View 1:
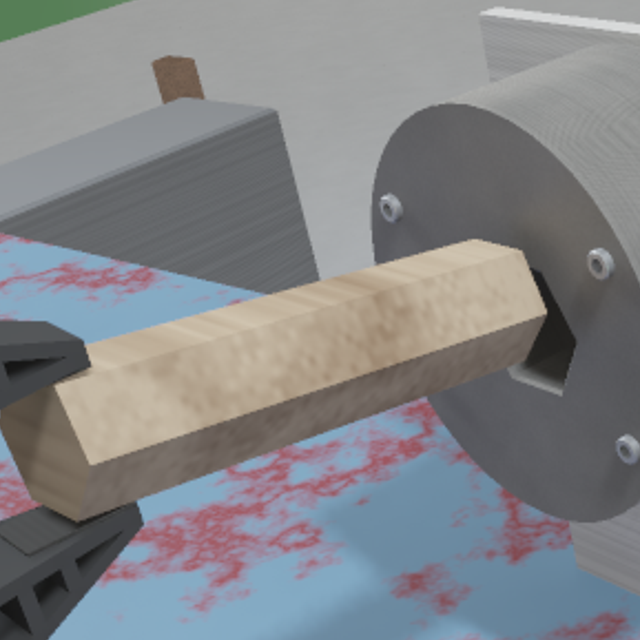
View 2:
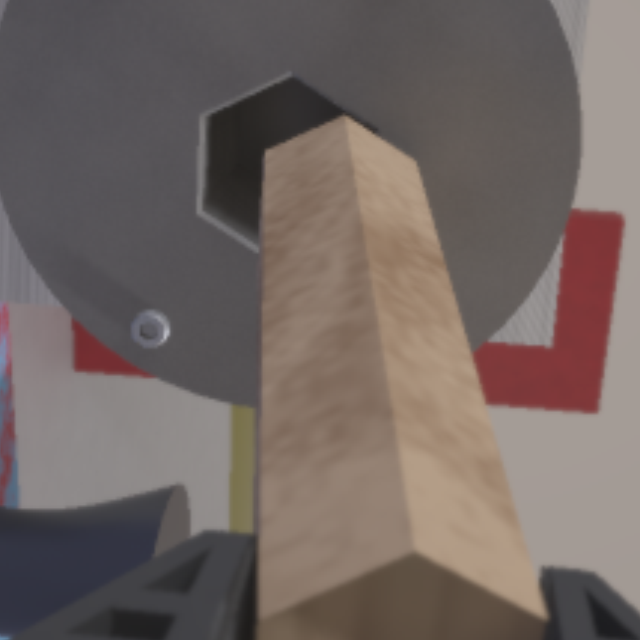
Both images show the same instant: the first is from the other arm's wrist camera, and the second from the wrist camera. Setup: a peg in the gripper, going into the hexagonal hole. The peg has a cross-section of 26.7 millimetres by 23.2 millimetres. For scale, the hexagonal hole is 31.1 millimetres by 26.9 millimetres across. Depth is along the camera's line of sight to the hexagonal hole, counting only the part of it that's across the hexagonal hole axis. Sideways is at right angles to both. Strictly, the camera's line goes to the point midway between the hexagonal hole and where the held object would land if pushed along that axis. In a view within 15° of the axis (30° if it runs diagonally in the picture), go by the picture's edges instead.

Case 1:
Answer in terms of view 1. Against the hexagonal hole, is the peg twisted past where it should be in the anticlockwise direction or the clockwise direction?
clockwise
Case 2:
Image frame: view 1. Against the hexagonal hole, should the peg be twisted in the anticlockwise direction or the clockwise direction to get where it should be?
anticlockwise
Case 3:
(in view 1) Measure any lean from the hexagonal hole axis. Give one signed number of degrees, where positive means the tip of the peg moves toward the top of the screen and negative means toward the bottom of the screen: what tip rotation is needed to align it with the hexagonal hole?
6
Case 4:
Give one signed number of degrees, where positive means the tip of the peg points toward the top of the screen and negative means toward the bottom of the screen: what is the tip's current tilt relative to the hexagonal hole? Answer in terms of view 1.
-6
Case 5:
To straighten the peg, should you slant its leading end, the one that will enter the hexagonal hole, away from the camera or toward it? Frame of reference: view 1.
toward
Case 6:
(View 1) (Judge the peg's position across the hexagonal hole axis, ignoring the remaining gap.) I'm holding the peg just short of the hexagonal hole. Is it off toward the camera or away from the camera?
It's off toward the camera.
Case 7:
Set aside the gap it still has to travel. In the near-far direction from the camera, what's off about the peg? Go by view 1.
It's too near the camera.
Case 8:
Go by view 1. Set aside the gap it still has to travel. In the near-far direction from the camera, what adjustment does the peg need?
Move it farther from the camera.
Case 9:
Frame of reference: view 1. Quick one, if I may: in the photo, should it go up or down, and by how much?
Down, 7.2 mm
